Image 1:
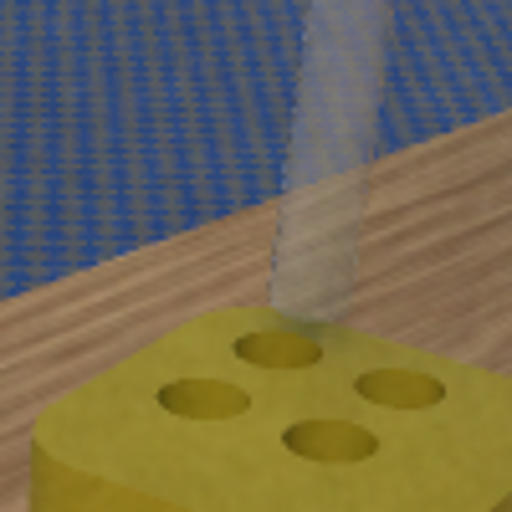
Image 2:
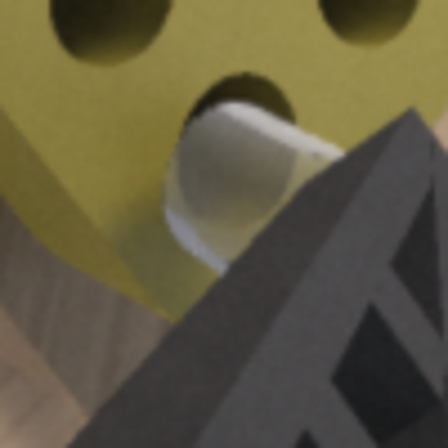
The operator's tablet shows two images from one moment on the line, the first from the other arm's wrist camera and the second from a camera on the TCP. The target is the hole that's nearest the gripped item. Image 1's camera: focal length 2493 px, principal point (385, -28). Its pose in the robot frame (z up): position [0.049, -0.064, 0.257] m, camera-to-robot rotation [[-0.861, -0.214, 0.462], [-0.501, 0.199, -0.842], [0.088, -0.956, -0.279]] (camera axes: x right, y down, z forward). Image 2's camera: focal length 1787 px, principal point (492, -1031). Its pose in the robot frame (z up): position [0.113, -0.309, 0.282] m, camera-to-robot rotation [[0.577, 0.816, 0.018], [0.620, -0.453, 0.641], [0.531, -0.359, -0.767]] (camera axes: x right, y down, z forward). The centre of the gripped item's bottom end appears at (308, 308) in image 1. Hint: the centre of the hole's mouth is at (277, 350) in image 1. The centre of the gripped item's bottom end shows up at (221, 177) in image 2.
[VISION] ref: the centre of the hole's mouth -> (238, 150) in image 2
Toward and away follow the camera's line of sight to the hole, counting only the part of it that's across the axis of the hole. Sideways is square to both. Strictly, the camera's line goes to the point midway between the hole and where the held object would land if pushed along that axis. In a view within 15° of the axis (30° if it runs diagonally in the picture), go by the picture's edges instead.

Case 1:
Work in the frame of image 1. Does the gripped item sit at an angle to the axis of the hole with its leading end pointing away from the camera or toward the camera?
toward
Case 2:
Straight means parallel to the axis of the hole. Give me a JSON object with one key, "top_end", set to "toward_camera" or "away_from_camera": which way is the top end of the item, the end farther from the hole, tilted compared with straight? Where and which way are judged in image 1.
{"top_end": "away_from_camera"}
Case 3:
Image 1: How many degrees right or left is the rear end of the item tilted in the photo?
3.0° right.
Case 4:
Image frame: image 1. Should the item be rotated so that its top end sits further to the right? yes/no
no
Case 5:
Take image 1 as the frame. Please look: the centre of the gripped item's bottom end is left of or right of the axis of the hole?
right
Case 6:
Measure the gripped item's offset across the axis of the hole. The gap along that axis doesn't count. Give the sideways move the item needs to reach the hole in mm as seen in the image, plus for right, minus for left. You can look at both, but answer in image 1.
-3 mm
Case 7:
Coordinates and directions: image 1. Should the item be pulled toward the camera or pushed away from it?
pulled
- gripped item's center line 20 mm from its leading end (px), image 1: (333, 131)
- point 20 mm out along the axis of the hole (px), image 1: (292, 176)
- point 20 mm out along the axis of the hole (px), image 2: (370, 196)
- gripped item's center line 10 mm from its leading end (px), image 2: (275, 210)
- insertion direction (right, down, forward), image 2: [-0.53, 0.36, 0.77]
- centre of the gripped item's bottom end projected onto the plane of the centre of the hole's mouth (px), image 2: (196, 167)
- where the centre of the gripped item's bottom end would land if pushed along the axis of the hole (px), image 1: (304, 345)
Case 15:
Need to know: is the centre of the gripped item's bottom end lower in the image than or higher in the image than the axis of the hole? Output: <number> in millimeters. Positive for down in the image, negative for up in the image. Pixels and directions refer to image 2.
2
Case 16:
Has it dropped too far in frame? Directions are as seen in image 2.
Yes
